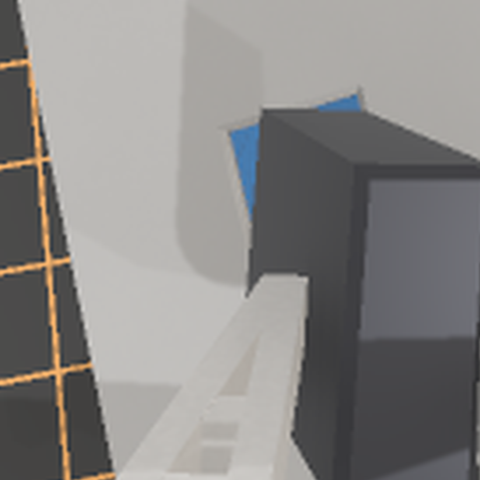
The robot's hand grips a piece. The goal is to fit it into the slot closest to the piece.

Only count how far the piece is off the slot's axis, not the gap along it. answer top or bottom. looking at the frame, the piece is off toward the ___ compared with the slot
top
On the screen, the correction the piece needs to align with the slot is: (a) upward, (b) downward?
(b) downward
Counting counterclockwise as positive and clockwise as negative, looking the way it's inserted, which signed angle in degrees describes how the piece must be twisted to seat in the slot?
19°
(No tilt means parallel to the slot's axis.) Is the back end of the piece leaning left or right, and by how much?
Right, 21°
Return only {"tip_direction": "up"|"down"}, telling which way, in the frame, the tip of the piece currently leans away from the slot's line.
{"tip_direction": "up"}
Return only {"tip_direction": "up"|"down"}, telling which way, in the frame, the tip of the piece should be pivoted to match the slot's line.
{"tip_direction": "down"}
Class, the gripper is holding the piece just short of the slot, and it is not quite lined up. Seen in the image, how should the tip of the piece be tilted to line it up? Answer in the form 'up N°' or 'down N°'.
down 9°
